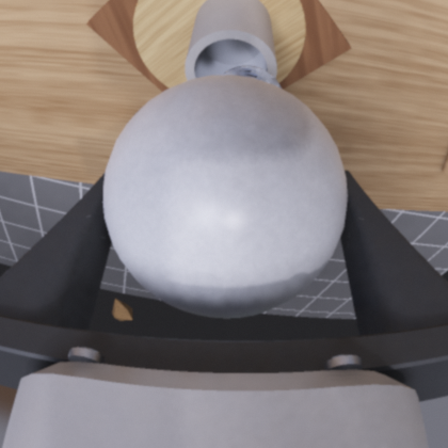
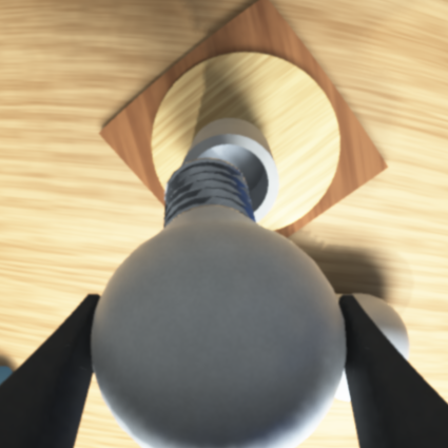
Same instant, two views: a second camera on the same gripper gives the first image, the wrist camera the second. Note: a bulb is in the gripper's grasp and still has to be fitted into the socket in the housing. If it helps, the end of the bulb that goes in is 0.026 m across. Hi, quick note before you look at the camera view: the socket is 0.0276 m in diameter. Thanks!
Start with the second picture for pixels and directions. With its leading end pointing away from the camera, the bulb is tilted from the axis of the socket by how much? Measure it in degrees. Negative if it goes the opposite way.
-15
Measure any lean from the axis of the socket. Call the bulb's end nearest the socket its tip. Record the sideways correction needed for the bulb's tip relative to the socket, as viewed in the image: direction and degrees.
Right, 8°
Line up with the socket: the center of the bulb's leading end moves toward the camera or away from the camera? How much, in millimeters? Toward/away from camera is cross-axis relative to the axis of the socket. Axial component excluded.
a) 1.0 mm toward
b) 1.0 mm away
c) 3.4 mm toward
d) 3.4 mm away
b
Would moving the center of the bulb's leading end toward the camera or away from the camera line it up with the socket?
away
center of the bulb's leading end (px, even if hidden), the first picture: (247, 99)
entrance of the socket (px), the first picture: (230, 71)
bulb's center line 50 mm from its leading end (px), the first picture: (229, 177)
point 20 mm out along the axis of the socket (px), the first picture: (229, 103)
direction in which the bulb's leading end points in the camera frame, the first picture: [0.10, -0.46, 0.88]
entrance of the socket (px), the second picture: (228, 183)
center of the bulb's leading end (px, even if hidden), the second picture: (206, 192)
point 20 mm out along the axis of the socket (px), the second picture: (226, 203)
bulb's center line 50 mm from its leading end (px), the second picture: (216, 318)
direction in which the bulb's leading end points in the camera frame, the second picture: [-0.09, -0.68, 0.73]
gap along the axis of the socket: 14.9 mm
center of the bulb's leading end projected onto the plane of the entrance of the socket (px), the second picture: (209, 178)
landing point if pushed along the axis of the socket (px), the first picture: (247, 75)
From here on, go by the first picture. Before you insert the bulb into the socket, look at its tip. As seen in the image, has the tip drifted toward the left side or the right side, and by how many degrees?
The right side, 6 degrees
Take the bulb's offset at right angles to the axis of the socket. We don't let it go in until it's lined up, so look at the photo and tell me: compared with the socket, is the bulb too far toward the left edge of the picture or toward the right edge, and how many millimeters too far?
Toward the right edge, 6.3 mm
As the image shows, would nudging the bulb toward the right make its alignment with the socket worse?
Yes
